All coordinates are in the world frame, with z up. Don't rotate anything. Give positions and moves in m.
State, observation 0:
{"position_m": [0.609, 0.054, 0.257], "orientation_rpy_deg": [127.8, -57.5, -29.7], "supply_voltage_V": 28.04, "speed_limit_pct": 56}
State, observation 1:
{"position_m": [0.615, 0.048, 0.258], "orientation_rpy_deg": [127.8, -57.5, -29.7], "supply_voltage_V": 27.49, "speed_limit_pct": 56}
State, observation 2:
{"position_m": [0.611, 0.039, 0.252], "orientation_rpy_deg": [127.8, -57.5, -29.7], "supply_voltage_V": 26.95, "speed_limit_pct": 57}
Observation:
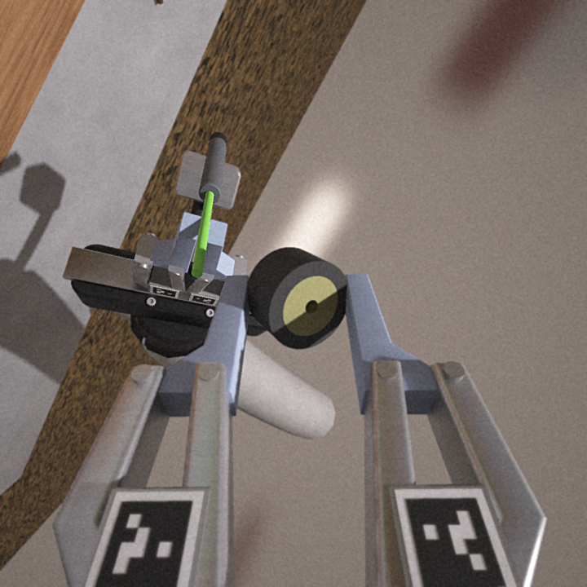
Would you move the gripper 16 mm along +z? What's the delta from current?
[0.000, 0.000, 0.016]

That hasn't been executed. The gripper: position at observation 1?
[0.615, 0.048, 0.258]

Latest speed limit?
57%
